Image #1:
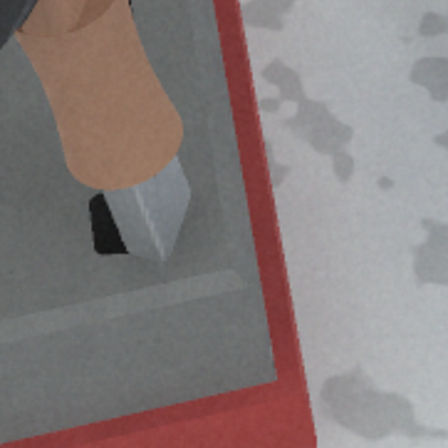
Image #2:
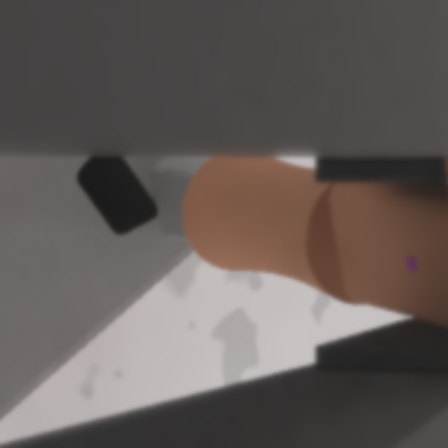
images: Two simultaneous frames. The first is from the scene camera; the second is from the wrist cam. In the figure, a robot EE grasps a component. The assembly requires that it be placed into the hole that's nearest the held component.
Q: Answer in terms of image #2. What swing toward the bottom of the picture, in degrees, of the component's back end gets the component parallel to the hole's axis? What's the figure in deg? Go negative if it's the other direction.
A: -3
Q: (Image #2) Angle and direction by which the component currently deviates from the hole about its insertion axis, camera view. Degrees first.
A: 23° clockwise
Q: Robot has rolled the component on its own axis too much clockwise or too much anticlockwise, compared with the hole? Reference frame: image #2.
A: clockwise
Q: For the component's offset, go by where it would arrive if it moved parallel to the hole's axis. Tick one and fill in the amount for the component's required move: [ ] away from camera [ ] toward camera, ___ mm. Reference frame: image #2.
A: Toward camera, 7 mm
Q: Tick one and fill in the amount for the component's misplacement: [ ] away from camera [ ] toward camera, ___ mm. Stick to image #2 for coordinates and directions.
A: Away from camera, 7 mm
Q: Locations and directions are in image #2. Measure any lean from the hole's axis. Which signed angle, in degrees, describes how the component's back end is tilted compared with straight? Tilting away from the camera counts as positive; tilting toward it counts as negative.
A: -2°
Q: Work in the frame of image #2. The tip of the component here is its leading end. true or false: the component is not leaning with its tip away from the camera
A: false
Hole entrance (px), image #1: (117, 220)
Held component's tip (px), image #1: (159, 227)
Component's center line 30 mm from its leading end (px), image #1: (89, 57)
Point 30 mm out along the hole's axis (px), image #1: (63, 47)
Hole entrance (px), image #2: (115, 191)
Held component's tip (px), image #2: (176, 195)
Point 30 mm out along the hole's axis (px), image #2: (254, 206)
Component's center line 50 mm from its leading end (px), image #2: (415, 247)
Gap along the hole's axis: 2 mm
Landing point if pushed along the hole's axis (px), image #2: (167, 194)
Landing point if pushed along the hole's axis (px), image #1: (162, 239)
